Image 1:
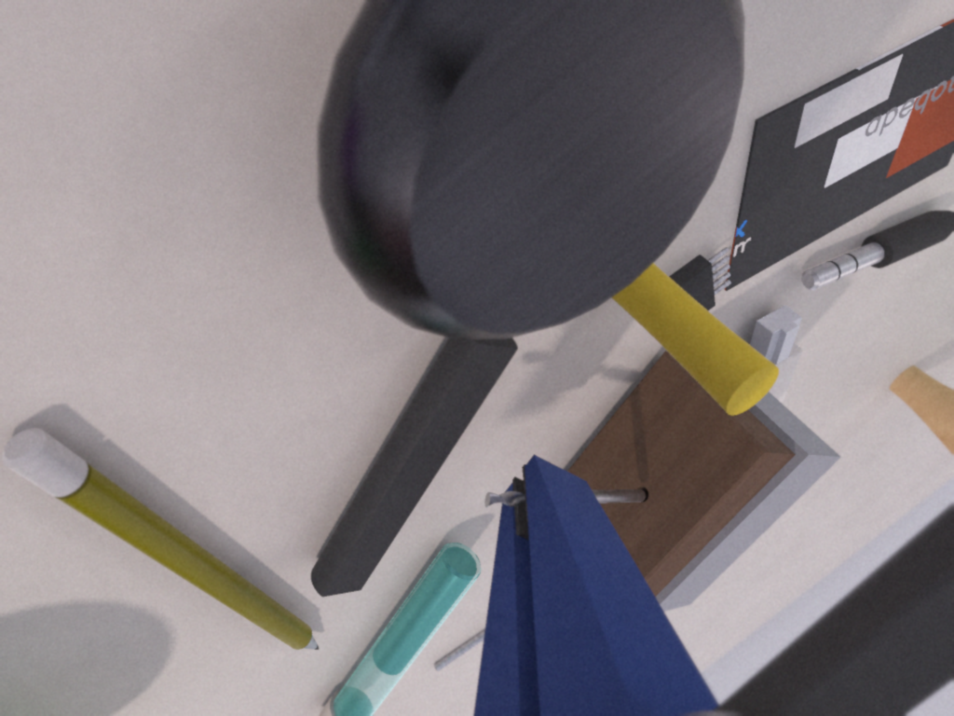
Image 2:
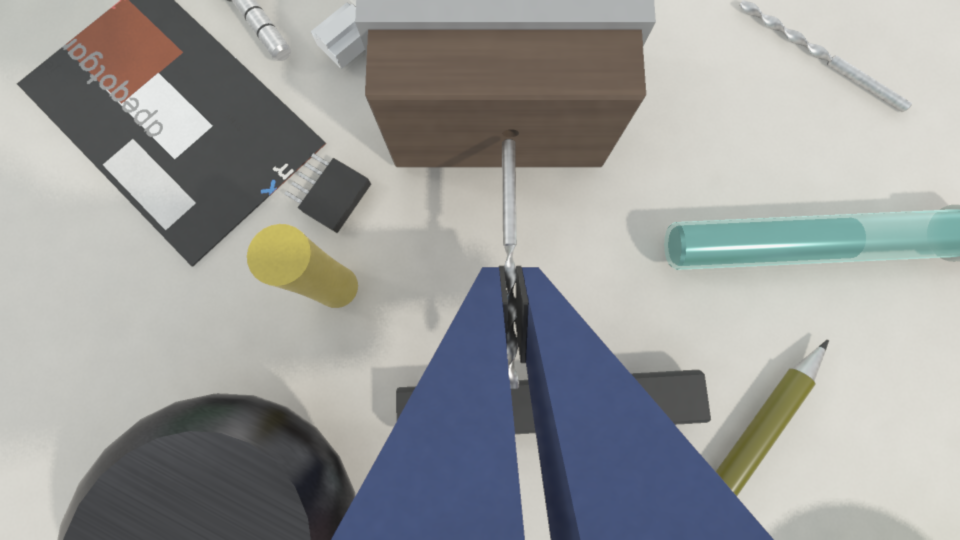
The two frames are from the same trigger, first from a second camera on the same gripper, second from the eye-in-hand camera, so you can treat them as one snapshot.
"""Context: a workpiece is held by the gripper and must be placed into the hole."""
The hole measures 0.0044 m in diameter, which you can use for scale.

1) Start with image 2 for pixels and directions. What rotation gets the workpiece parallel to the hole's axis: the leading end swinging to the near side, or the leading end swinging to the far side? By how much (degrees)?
0°
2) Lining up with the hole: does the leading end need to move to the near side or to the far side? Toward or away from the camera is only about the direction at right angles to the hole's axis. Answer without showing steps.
Far side
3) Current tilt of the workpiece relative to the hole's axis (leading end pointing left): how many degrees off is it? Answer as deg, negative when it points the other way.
0
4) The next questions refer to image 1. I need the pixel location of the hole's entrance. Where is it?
(642, 494)
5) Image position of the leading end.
(640, 495)
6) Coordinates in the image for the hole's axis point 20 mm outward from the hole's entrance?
(600, 495)
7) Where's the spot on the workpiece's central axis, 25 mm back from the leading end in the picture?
(586, 497)
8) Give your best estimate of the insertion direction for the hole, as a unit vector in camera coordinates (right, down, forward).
[0.70, 0.12, 0.70]
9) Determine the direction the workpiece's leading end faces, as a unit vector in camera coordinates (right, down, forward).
[0.70, 0.12, 0.70]
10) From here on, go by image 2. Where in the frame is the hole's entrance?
(510, 133)
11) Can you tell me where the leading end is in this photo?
(508, 141)
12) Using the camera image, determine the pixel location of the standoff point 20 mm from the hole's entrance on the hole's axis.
(511, 207)
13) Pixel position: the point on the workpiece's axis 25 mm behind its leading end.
(509, 236)
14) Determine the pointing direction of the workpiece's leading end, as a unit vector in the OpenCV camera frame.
[0.00, -0.98, 0.19]
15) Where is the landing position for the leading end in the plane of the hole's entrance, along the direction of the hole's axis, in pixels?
(508, 131)
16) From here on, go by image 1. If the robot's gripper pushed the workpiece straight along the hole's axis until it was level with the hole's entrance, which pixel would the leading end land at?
(645, 495)
